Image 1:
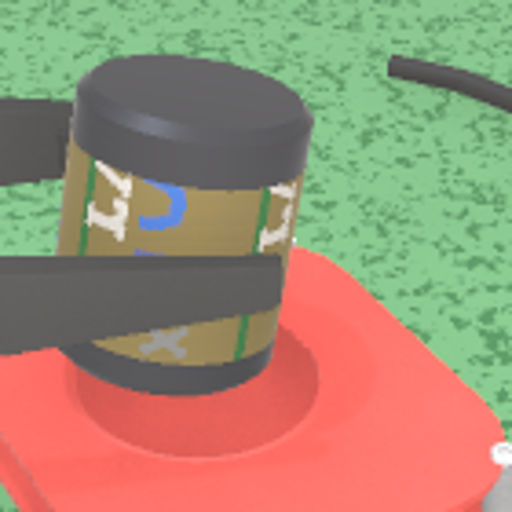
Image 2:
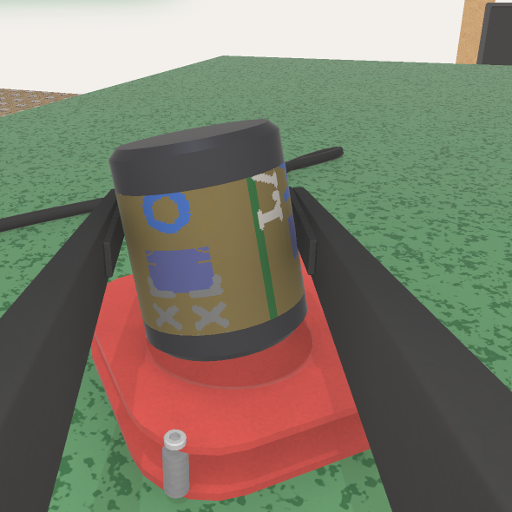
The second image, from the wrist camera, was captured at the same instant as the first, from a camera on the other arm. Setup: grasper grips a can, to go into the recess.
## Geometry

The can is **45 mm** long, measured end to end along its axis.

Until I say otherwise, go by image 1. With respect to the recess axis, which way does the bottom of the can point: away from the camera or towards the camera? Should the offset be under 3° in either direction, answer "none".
Towards
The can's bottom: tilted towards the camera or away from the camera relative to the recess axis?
Towards
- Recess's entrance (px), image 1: (197, 371)
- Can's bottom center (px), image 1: (158, 345)
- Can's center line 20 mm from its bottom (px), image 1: (175, 237)
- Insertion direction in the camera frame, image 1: [-0.01, 0.83, 0.56]
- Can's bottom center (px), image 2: (227, 325)
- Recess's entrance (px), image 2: (228, 329)
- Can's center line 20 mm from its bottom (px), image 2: (212, 244)
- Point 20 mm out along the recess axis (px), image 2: (229, 256)
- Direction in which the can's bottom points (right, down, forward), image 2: [0.18, 0.97, 0.19]
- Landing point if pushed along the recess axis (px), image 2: (227, 344)
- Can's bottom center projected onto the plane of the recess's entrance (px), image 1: (158, 371)
